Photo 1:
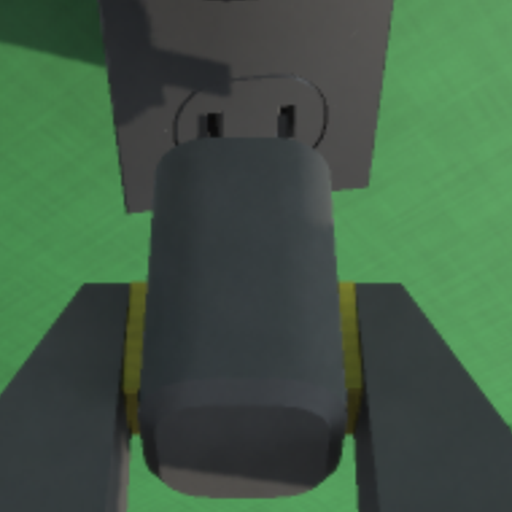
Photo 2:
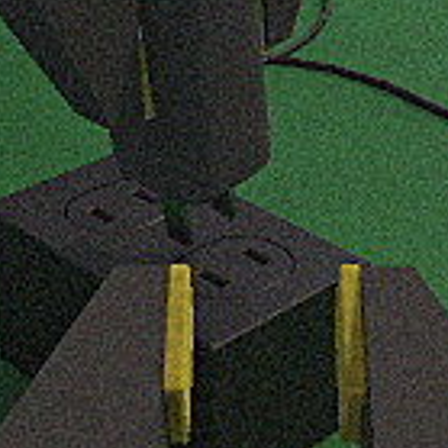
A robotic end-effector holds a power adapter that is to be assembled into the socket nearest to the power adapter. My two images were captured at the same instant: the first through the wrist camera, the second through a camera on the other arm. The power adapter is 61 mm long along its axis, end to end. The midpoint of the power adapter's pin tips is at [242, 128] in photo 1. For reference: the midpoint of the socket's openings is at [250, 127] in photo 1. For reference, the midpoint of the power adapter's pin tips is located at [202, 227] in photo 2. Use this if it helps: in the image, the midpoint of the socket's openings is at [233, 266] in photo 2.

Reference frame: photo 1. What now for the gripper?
Swing the power adapter's rear end 8.6° right, pivoting on its tip. Move the power adapter 1 mm right and 7 mm away from the camera. Then slide it straight in.
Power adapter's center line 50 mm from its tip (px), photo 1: [242, 383]
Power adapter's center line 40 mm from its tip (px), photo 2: [178, 54]
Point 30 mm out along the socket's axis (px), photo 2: [234, 136]
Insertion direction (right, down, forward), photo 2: [-0.02, 0.81, 0.58]
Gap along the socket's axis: 8 mm
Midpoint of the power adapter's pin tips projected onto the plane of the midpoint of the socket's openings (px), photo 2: [202, 258]
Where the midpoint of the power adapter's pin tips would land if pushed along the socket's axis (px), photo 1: [235, 97]
